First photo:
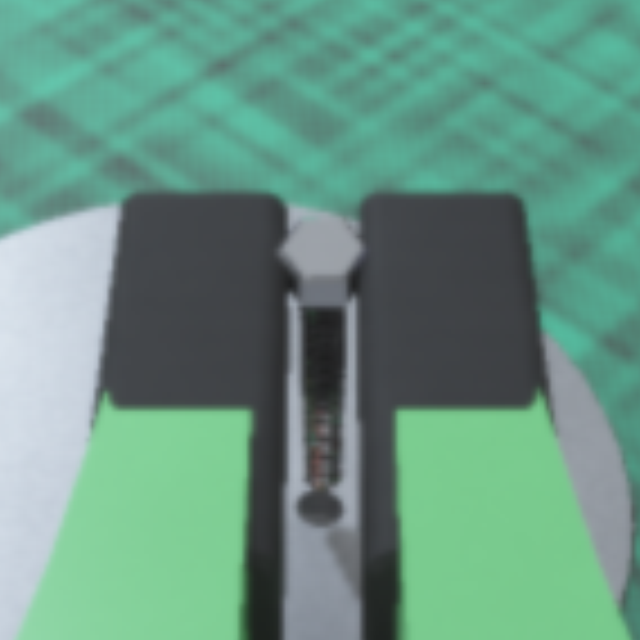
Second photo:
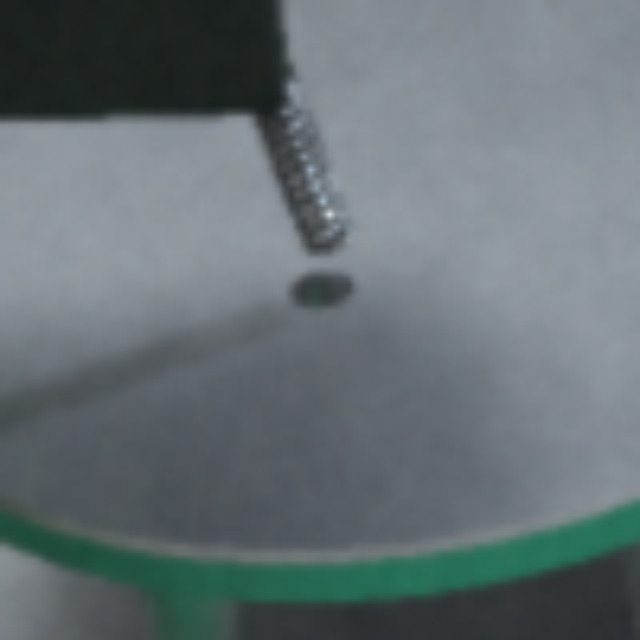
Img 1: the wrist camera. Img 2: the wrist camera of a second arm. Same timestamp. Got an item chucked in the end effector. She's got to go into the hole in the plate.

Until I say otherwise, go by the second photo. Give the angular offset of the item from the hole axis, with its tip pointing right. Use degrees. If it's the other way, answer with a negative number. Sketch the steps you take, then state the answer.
Tip at [330, 242]
10 mm back along its center line: [254, 50]
If it were straight, that would be at [291, 52]
The difference has a component of 35.8 px left
At about 20.71 px/mm, that's 35.8 / 20.71 = 1.7 mm
Its top leans asin(1.7 / 10) = 10° that way, so its tip points right
So: +10
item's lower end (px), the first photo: [322, 474]
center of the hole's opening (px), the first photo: [319, 508]
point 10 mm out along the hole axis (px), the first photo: [334, 410]
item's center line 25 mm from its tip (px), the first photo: [322, 256]
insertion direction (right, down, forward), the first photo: [-0.10, 0.71, 0.70]
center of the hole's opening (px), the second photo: [321, 289]
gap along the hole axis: 2.5 mm
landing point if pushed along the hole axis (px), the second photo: [339, 287]
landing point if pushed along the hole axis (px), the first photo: [319, 497]
